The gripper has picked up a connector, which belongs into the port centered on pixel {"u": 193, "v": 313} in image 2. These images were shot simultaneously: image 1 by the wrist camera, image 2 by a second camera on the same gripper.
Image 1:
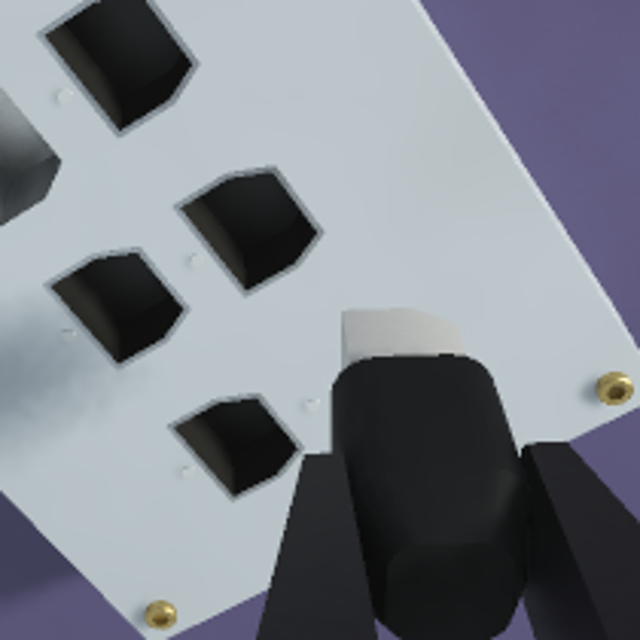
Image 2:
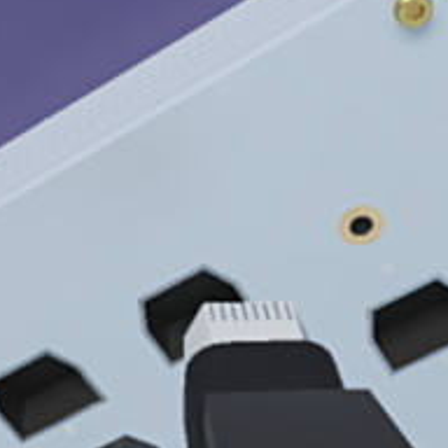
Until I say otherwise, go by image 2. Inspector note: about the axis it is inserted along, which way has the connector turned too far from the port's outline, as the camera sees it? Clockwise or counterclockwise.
clockwise
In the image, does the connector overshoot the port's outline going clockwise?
Yes.
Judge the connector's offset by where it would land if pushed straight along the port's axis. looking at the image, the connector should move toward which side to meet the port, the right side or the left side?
the left side
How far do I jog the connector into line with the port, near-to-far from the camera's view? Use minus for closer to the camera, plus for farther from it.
+14.1 mm
